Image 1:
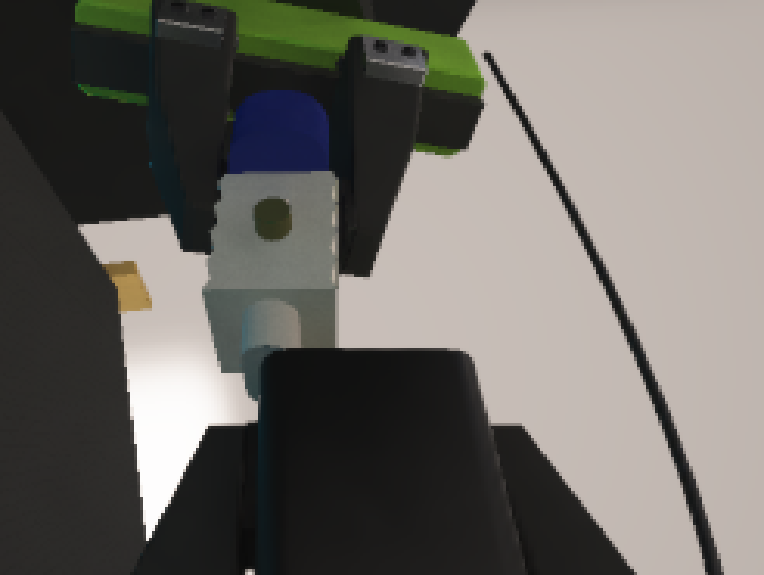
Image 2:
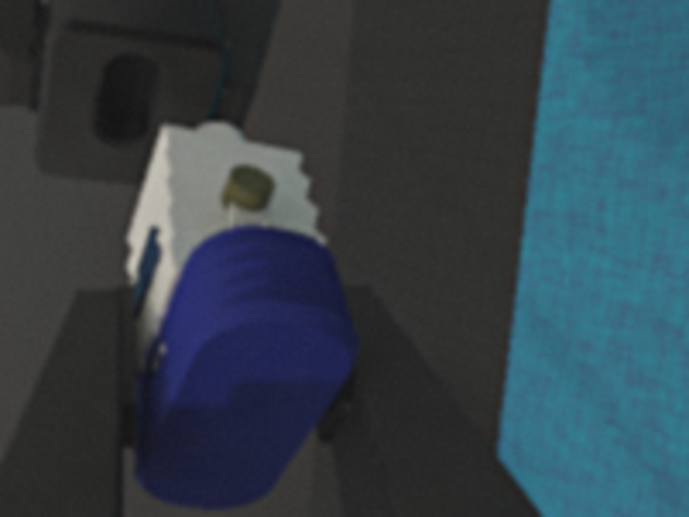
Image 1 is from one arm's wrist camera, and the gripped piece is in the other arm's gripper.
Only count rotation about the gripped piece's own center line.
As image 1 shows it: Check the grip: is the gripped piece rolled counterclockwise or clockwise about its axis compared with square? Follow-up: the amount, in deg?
14° counterclockwise

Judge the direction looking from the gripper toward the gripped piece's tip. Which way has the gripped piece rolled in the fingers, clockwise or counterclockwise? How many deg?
14° clockwise

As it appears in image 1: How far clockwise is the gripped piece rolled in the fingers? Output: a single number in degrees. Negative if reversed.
-14
